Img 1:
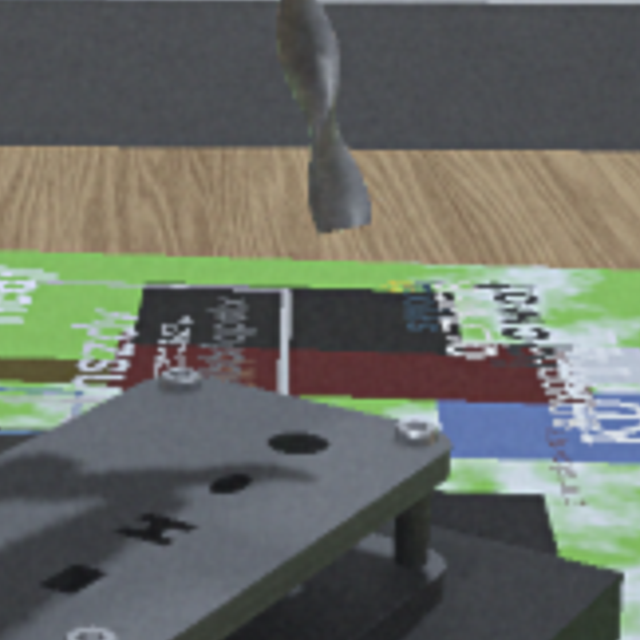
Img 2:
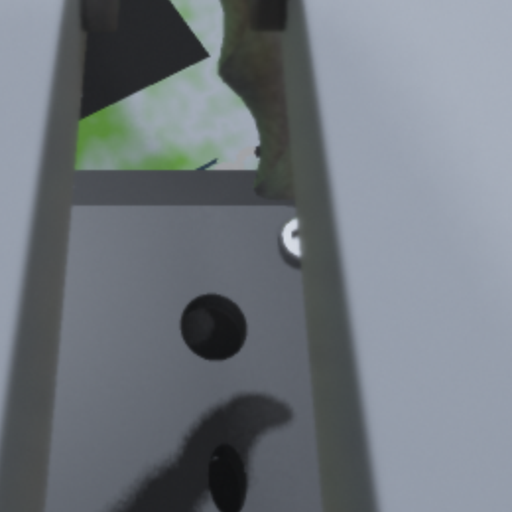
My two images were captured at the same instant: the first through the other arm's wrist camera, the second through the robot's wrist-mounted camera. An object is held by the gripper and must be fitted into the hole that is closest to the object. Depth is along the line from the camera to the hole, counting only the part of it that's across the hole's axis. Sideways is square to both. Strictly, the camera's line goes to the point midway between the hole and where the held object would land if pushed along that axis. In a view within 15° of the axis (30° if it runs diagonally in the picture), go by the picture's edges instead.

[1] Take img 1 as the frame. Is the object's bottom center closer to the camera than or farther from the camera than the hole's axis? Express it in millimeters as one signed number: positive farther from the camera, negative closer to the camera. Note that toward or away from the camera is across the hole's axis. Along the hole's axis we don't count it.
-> 1.2

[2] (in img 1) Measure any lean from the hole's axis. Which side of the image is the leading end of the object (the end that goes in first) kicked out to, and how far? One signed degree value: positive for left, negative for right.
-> -13°

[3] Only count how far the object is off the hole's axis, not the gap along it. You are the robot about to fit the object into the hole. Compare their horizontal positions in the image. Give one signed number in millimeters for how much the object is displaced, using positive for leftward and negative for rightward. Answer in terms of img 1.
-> -5.3 mm

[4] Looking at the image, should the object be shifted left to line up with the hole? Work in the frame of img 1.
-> Yes

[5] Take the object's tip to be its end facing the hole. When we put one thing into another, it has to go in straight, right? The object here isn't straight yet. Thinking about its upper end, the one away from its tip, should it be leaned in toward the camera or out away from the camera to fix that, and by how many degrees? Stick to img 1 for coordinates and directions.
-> In toward the camera, 16 degrees.

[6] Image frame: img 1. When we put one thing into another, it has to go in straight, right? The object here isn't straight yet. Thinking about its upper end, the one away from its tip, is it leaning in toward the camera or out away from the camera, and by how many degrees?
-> Out away from the camera, 16 degrees.
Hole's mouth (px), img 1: [298, 443]
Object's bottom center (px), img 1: [344, 229]
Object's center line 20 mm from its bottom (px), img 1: [314, 83]
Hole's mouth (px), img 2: [213, 326]
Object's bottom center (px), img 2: [290, 184]
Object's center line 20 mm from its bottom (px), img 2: [259, 73]
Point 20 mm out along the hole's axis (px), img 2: [241, 256]
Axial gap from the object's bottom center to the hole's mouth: 30.3 mm
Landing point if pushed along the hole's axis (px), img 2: [243, 298]
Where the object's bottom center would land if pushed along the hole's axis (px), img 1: [337, 442]

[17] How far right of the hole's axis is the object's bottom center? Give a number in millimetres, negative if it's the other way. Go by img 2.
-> 2.1

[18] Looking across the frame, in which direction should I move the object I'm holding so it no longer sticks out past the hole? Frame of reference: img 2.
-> To the left.
